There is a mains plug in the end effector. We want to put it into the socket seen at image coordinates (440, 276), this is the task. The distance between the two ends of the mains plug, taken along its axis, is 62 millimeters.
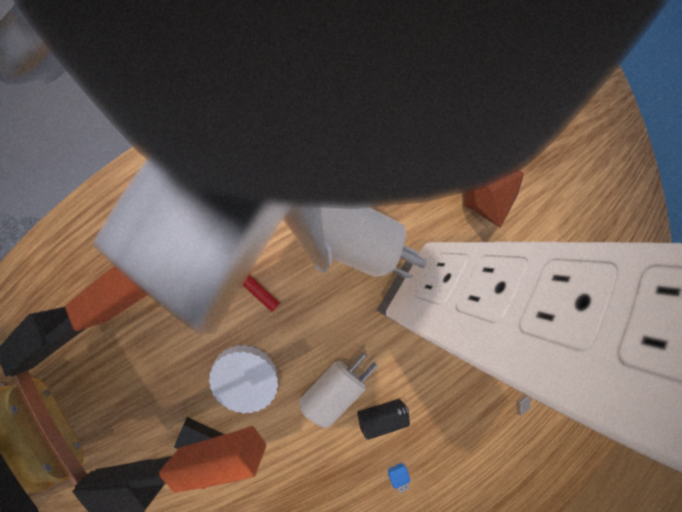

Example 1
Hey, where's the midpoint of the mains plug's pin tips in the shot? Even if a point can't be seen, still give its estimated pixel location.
[418, 265]
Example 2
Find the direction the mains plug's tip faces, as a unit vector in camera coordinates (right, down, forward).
[0.89, 0.38, 0.24]
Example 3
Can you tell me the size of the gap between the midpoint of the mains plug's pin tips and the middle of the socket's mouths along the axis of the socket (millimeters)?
5.0
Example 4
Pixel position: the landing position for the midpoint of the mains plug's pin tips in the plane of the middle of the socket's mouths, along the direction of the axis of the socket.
[425, 270]
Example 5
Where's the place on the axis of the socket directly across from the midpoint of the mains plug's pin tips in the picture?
[432, 271]
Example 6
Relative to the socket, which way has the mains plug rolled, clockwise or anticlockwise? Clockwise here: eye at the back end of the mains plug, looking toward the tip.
Anticlockwise
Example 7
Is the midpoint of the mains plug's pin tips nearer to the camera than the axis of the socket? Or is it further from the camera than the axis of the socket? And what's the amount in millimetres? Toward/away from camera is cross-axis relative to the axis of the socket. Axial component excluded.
16.7 mm further
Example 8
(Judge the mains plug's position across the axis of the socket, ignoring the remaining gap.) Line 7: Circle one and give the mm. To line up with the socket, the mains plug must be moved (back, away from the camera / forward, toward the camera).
Forward, toward the camera, 16.7 mm
